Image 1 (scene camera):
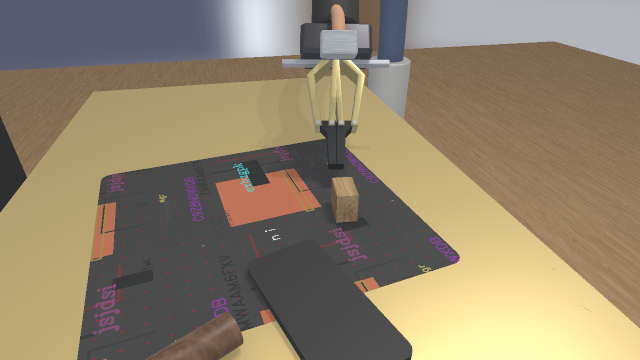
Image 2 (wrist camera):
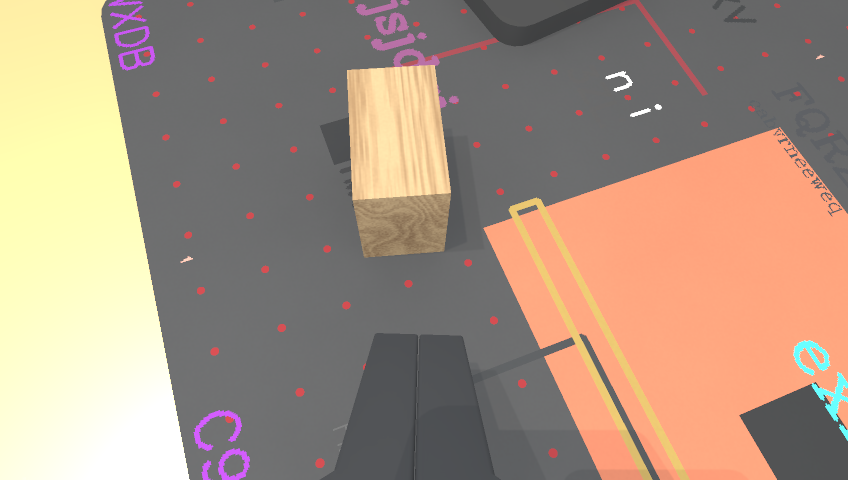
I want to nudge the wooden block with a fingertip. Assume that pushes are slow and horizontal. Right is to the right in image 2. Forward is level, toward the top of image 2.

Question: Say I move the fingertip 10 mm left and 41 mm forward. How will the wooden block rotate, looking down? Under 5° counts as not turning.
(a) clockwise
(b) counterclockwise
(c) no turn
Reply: a

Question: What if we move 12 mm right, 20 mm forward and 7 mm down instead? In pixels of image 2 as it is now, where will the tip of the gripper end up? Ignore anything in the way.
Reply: [470, 302]

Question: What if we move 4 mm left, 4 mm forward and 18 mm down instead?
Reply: [399, 380]

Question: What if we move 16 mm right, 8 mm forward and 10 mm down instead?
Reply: [491, 359]

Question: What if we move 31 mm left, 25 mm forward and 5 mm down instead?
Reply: [278, 276]

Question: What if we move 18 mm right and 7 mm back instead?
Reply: [508, 421]
